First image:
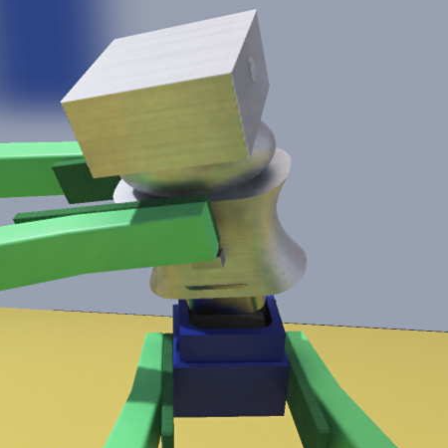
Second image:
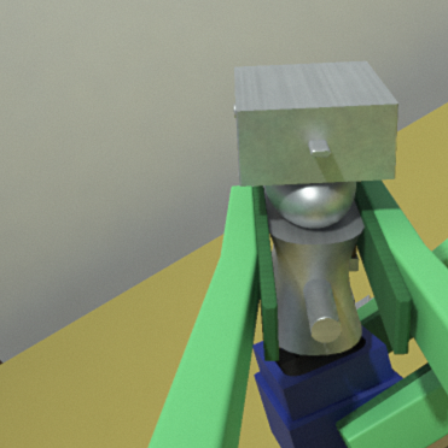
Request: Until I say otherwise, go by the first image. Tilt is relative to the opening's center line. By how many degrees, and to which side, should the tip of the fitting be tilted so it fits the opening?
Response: 14° to the left

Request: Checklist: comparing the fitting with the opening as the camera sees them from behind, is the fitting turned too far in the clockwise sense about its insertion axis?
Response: Yes

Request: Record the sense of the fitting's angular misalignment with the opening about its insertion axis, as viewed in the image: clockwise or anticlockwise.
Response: clockwise

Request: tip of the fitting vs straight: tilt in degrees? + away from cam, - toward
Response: +12°

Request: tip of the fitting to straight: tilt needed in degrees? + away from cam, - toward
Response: -12°
